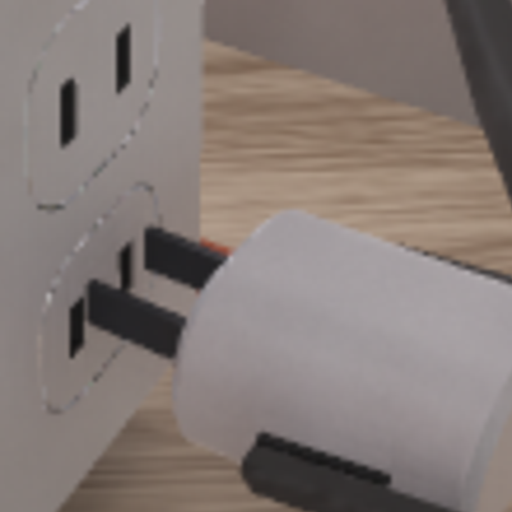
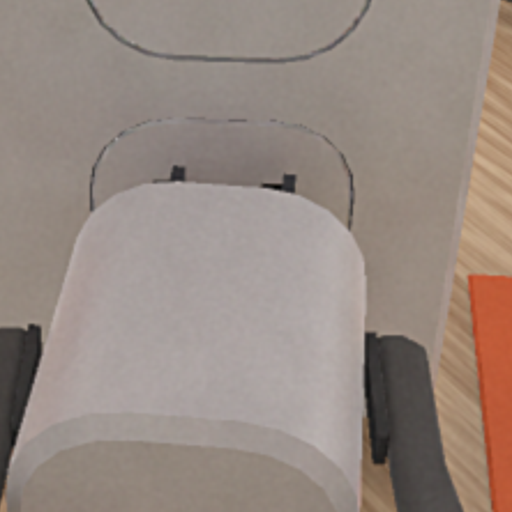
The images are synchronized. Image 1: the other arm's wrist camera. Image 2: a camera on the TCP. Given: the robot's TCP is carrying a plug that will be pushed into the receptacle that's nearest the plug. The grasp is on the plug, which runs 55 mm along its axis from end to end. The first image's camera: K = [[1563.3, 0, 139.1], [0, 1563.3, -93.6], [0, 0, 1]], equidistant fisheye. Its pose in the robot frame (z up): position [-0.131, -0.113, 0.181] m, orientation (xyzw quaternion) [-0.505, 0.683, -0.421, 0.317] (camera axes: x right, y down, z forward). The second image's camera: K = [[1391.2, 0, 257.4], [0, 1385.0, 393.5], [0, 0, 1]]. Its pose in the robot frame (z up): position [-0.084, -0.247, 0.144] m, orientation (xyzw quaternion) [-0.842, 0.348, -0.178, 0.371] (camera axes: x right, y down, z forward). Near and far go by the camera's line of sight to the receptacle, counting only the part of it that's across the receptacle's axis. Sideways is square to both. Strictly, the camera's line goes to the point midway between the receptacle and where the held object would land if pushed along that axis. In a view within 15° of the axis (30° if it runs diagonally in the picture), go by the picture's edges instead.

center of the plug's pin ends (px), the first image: (117, 272)
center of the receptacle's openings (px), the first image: (102, 297)
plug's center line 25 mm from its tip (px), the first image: (292, 344)
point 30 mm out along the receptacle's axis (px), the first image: (322, 371)
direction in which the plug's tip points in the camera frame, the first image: [-0.84, -0.24, 0.49]
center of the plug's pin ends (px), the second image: (233, 191)
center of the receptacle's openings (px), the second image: (221, 211)
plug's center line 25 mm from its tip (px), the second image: (213, 324)
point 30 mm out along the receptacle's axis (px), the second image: (221, 375)
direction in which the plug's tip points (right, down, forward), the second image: [0.07, -0.66, 0.75]
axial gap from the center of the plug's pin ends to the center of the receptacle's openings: 1.5 mm
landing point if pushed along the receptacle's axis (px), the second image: (233, 184)
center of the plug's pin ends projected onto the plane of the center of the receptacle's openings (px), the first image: (106, 268)
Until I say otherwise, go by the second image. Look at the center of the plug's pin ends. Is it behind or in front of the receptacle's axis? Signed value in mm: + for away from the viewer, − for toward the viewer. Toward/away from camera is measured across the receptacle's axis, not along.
-3.8
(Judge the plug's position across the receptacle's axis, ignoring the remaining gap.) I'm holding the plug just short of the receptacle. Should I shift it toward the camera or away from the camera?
I should shift it away from the camera.
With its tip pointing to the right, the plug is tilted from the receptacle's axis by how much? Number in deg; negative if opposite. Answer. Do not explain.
5
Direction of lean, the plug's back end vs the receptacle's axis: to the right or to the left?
left
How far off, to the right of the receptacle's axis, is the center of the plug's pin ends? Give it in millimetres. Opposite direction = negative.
1.4
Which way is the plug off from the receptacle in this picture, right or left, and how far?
Right, 1.4 mm
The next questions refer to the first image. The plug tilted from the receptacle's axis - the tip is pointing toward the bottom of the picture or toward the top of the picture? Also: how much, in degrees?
up, 4 deg
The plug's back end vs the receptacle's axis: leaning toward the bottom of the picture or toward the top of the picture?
down
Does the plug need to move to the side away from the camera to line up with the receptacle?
Yes
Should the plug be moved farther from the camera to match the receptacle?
Yes
